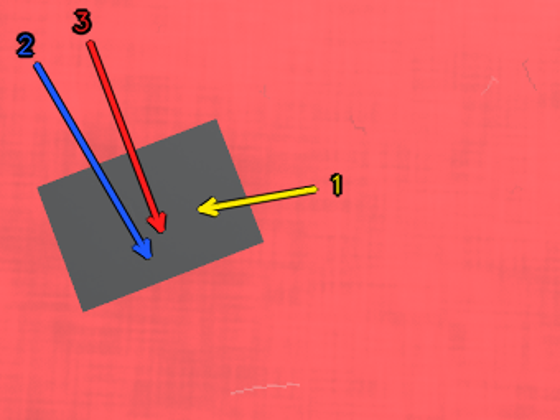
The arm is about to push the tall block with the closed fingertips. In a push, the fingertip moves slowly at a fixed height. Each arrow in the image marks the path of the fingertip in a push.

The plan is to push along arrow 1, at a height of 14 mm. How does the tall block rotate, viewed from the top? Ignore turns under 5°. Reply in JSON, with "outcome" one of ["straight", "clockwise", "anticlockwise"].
{"outcome": "straight"}
